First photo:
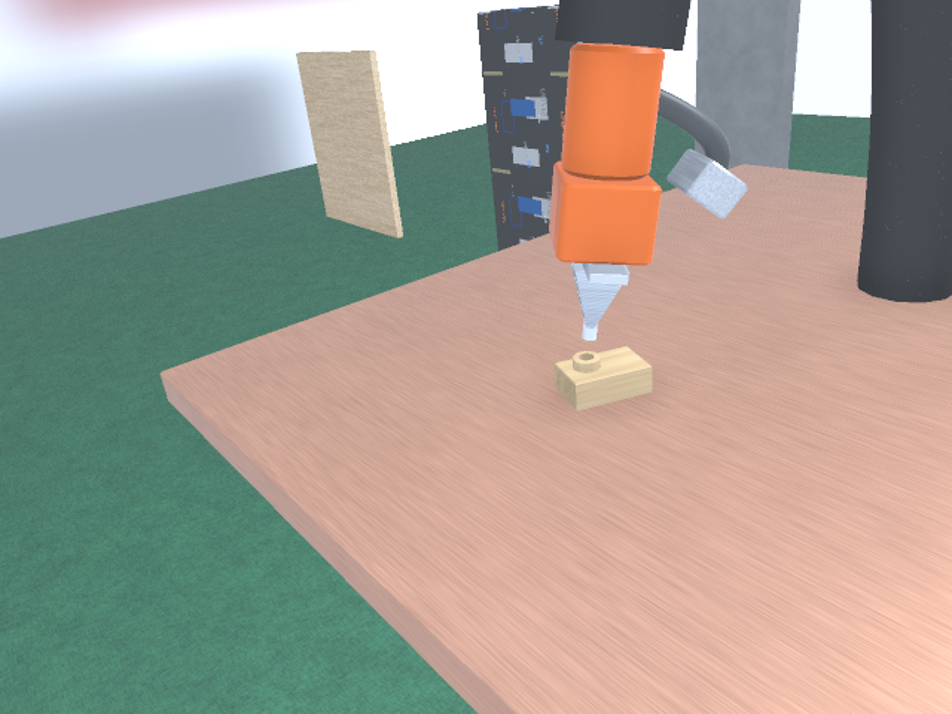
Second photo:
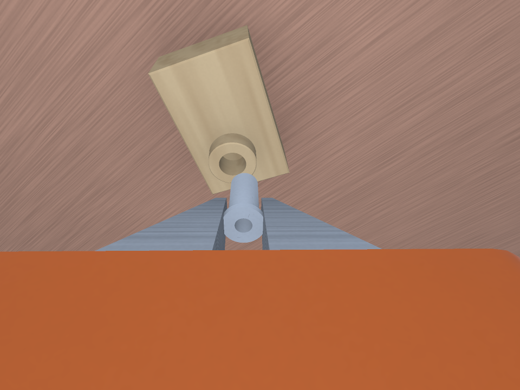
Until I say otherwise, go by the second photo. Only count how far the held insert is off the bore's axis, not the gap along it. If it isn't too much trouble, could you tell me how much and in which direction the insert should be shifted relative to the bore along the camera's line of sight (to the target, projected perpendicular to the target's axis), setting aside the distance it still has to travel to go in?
2.1 mm away from the camera
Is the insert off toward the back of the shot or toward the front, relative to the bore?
Toward the front
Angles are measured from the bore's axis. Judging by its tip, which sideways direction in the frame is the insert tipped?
Right
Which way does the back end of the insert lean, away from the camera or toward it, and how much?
Toward the camera, 8 degrees.
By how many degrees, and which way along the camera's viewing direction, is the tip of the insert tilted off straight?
8° away from the camera
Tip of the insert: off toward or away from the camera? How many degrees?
Away, 8°
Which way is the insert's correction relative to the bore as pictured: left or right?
Left
